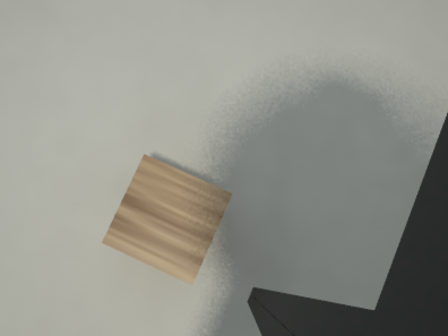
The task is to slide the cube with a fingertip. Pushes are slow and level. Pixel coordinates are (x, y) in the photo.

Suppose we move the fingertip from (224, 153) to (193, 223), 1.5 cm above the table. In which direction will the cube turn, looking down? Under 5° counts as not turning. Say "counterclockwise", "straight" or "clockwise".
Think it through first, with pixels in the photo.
In the photo, it goes mostly down.
The center of mass is at (169, 219).
The push's line passes right of the center of mass.
Pushing down, right of the center of mass, turns it clockwise.
Answer: clockwise
